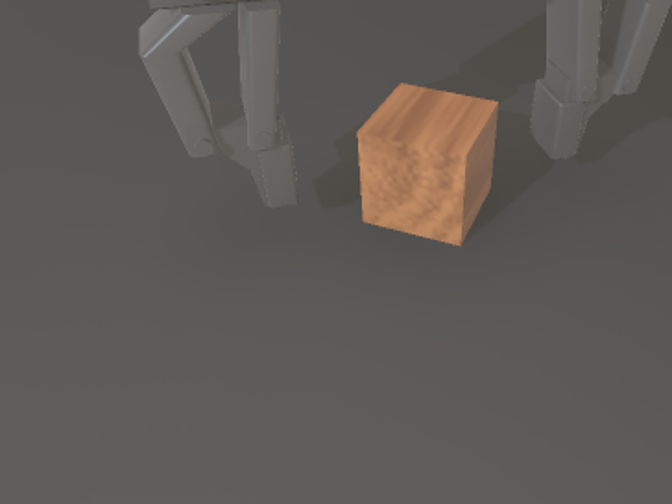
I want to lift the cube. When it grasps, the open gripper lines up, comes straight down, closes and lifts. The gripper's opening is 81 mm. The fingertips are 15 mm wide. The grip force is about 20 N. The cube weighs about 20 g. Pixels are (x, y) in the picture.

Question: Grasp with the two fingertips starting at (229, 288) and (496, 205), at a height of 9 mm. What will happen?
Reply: A finger catches its edge, and pushes it aside.
